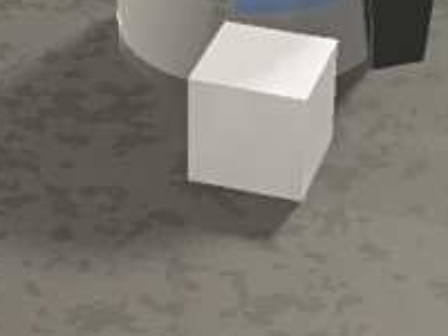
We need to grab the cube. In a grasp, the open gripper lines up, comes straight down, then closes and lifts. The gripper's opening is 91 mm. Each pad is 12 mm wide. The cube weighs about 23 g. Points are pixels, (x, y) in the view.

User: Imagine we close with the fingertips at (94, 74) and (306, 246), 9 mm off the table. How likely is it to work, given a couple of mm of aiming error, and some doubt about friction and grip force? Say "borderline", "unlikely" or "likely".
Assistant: unlikely
